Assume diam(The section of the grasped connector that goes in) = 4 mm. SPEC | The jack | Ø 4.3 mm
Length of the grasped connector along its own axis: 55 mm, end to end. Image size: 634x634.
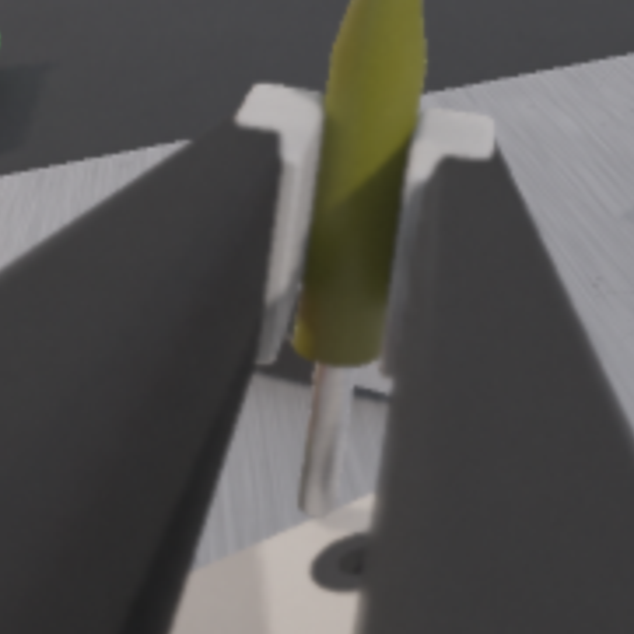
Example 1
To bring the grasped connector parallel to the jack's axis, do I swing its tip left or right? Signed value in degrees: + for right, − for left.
16
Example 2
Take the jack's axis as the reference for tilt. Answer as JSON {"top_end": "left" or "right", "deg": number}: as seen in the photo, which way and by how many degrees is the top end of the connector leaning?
{"top_end": "right", "deg": 16}
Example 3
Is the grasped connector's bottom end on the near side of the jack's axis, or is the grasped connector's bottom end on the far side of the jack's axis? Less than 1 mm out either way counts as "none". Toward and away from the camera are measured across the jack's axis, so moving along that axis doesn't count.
far side
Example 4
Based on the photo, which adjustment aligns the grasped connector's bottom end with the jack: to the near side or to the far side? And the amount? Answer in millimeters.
9.9 mm to the near side
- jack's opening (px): (359, 561)
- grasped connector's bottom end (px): (315, 509)
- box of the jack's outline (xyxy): [337, 547, 382, 575]
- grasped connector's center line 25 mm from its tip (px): (347, 280)
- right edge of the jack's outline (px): (382, 555)
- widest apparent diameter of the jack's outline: 46 px
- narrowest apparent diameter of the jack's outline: 26 px
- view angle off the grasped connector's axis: 58°
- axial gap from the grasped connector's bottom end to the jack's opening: 0.5 mm
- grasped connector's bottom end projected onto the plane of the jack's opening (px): (316, 514)
